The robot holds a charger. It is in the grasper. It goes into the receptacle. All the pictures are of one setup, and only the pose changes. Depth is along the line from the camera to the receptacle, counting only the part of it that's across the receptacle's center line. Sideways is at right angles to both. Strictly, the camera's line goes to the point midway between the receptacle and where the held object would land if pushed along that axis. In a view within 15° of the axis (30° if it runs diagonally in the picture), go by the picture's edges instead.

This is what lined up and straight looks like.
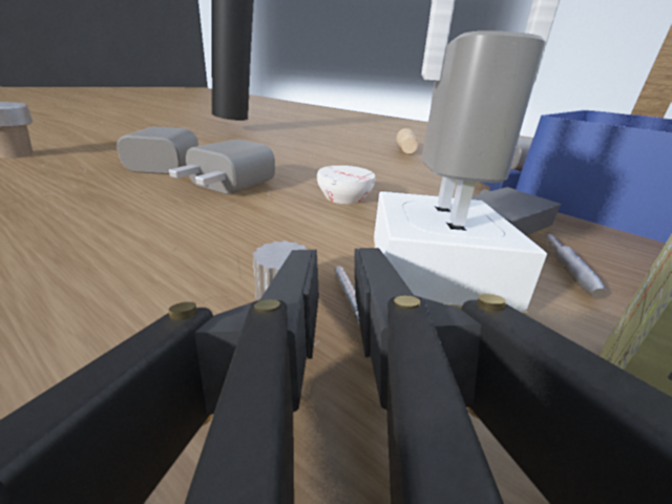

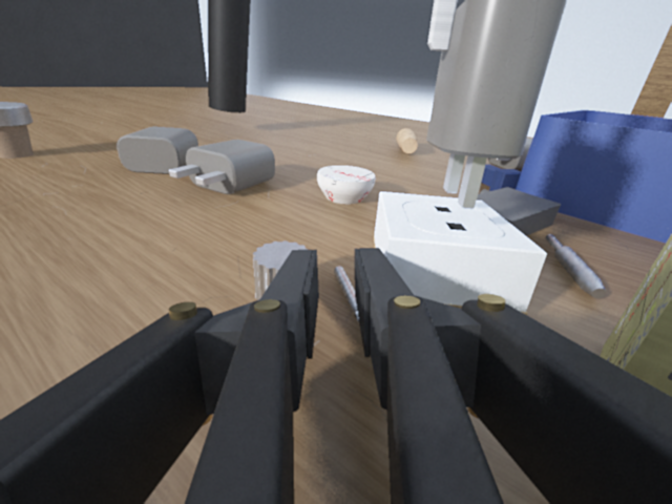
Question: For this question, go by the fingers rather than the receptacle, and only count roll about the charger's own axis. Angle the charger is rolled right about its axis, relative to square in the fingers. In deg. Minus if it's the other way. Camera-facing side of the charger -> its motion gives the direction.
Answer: 0

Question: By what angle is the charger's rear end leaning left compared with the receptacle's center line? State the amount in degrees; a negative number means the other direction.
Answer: 0

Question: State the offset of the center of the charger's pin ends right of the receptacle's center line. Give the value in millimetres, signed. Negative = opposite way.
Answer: 1.4
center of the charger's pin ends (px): (456,198)
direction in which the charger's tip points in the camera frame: [-0.07, 0.91, 0.41]

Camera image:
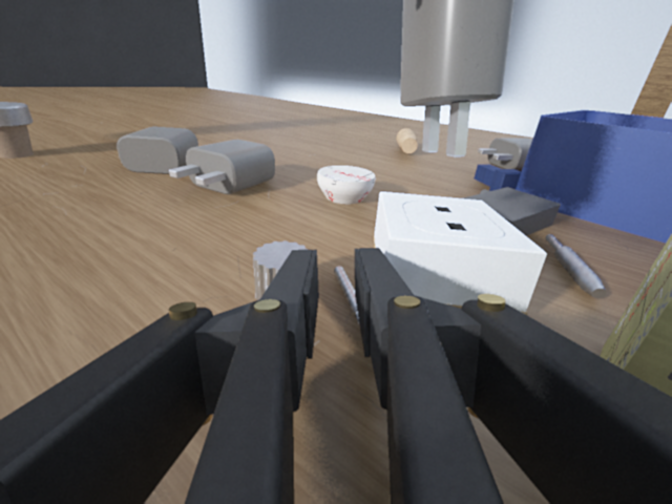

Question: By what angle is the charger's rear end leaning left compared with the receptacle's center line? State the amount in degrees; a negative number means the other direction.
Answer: 7

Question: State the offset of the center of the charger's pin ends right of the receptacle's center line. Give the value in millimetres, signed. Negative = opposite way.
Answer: -7.5
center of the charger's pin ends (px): (441,153)
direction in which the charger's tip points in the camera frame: [0.03, 0.93, 0.35]

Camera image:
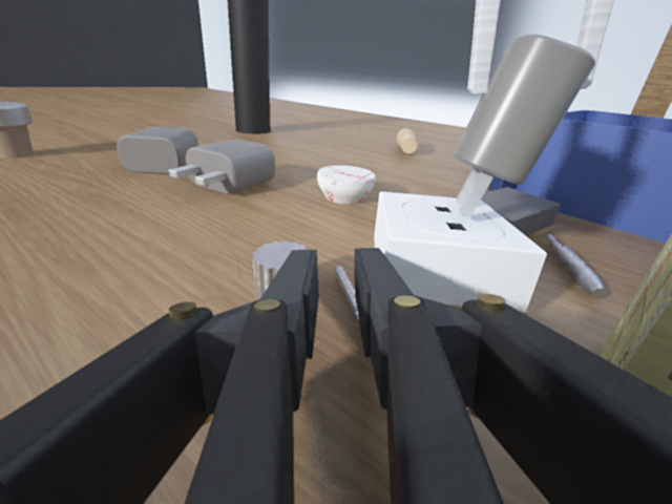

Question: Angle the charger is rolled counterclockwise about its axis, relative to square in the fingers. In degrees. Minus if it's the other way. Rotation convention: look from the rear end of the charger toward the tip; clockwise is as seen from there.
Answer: -12

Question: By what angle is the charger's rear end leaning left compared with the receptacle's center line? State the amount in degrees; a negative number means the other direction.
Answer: -15

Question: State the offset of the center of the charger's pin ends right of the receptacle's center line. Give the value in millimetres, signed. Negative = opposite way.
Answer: 4.2
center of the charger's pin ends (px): (461,209)
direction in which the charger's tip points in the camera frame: [-0.34, 0.85, 0.40]

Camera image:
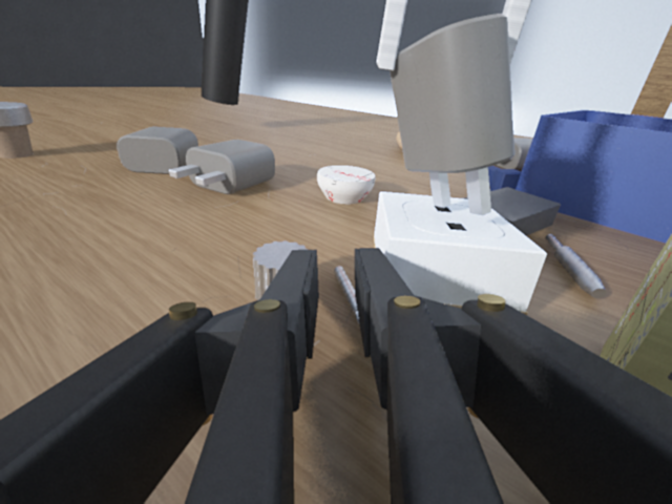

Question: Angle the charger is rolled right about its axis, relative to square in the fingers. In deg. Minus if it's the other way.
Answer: 24

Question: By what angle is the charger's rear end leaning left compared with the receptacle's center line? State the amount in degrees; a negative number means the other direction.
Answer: 18

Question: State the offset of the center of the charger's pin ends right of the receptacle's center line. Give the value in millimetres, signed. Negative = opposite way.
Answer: 3.3
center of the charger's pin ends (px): (459,209)
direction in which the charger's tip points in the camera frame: [0.23, 0.91, 0.33]

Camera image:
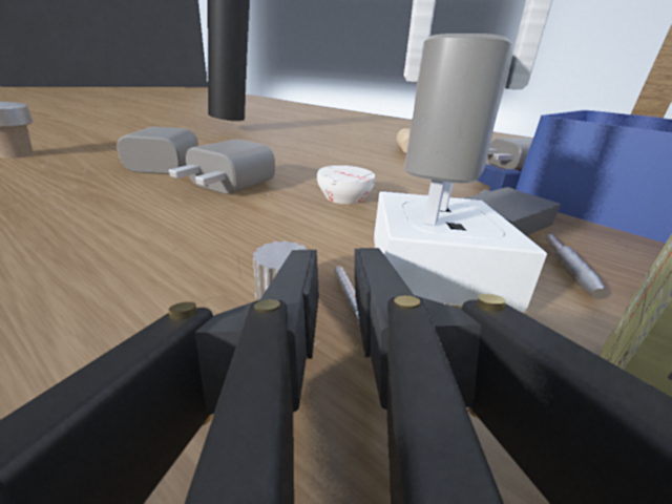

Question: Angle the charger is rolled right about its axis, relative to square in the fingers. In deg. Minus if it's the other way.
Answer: -23

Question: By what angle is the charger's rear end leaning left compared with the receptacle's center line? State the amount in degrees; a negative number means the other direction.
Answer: 0

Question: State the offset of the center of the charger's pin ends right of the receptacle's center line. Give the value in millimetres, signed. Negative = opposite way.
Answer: -4.8
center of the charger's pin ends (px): (436,215)
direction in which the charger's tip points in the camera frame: [-0.07, 0.91, 0.41]

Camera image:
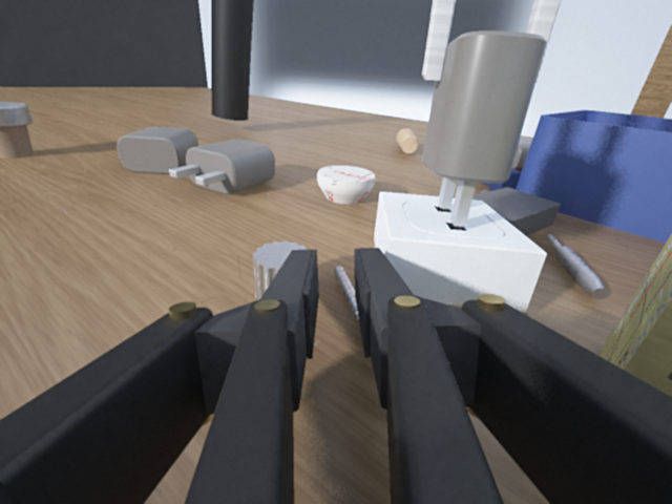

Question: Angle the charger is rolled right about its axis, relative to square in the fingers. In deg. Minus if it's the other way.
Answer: 0

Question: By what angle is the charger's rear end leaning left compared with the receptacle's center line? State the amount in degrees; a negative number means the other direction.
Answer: 0

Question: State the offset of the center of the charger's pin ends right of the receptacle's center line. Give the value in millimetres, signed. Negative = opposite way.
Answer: 0.3
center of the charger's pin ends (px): (450,215)
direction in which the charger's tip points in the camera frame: [-0.07, 0.91, 0.41]

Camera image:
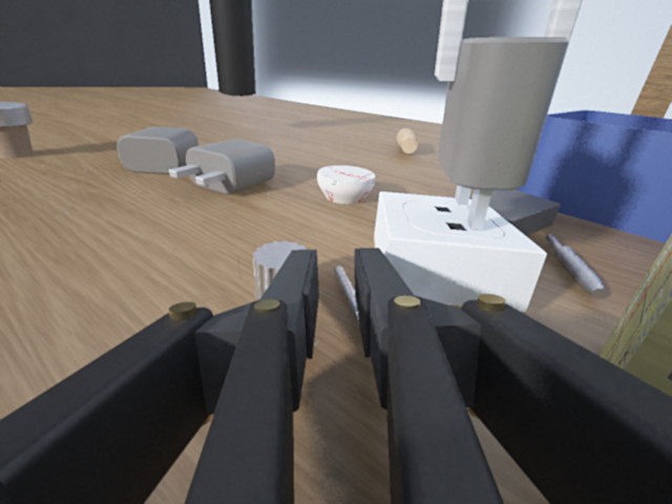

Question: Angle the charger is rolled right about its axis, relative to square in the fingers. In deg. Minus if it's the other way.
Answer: 0

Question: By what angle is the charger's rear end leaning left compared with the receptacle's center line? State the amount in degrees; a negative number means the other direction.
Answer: 1

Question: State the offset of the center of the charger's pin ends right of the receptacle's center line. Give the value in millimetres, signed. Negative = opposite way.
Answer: 6.4
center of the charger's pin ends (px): (467,214)
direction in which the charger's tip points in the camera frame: [0.01, 0.85, 0.52]
